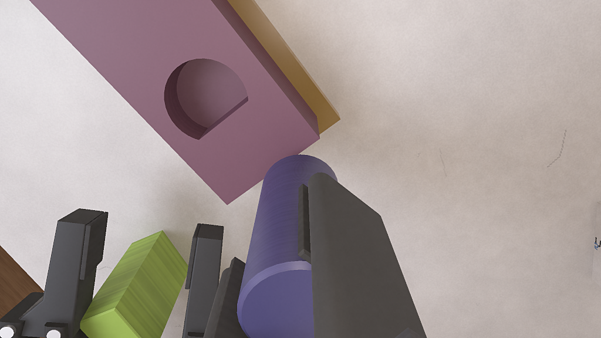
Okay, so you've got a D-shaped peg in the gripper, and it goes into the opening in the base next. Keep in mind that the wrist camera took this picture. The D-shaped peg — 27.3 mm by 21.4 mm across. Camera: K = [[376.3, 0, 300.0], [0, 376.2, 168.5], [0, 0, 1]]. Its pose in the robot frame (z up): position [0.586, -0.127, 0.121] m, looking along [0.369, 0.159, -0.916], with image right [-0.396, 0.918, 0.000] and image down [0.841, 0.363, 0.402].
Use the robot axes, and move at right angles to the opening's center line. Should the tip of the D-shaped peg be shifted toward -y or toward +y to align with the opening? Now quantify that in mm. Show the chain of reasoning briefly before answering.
Move to the right ≈ -39.8 mm, along [-0.07, 1.00, 0.00]
Move away from the viewer ≈ -18.5 mm, along [1.00, 0.07, 0.00]
y: -39.8 × 1.0 + -18.5 × 0.07 = -41.1 mm
Answer: -y, 41.1 mm
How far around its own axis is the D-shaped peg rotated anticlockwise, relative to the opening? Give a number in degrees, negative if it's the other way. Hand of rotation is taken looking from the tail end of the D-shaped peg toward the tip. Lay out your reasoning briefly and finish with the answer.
Across its tip, its midline runs from (279, 173) to (320, 203)
Matched to the opening, that would run from (284, 169) to (316, 206)
So it's rolled about 13° anticlockwise
Answer: 13
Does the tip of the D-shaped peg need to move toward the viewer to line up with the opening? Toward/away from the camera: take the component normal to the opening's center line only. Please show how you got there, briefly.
Tip at (300, 188), opening at (206, 101)
Gap along the axis ≈ 4.0 mm
Pushed straight in, it lands at (300, 183)
Its miss has a component of 49.1 px away from the viewer
Scale that way ≈ 2.65 px/mm
Offset = 49.1 / 2.65 = 18.5 mm
Answer: yes
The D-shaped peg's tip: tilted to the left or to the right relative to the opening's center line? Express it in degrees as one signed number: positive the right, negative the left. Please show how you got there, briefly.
Tip at (300, 188)
50 mm back along its center line: (300, 283)
If it were straight, that would be at (300, 283)
The difference has a component of 0.0 px to the left
At about 4.14 px/mm, that's 0.0 / 4.14 = 0.0 mm
Its tail end leans asin(0.0 / 50) = 0° that way
Answer: 0
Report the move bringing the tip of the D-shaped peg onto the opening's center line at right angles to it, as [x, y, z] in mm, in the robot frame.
[-15.5, -41.1, 0.0]
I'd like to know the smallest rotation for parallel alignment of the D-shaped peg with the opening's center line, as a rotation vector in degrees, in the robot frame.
[0, 0, 0]
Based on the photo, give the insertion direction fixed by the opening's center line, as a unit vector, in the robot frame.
[0.00, 0.00, -1.00]
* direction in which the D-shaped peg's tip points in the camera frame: [0.00, -0.40, 0.92]
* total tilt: 0°
